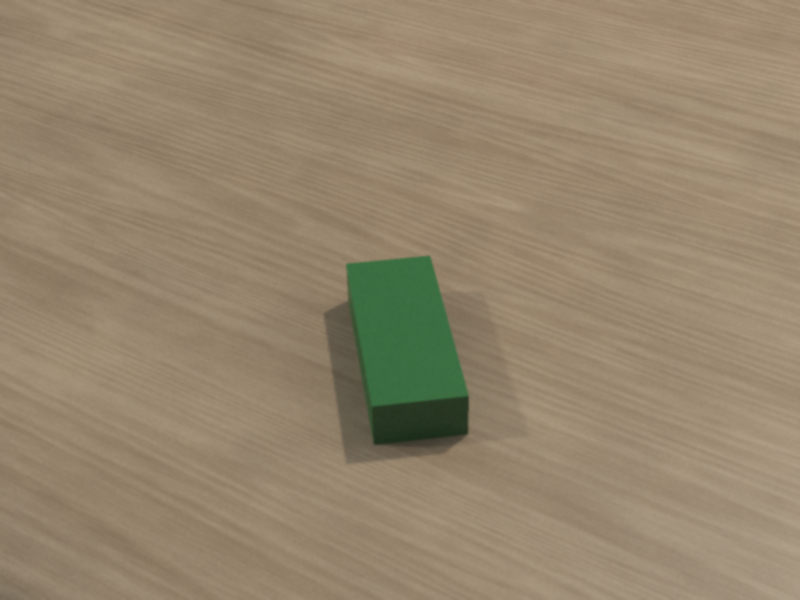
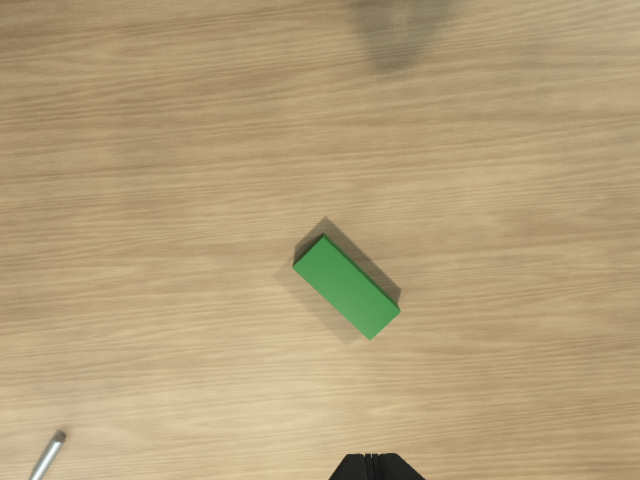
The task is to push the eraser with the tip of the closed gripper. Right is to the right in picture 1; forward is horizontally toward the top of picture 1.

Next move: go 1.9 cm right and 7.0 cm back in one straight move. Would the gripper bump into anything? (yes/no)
no
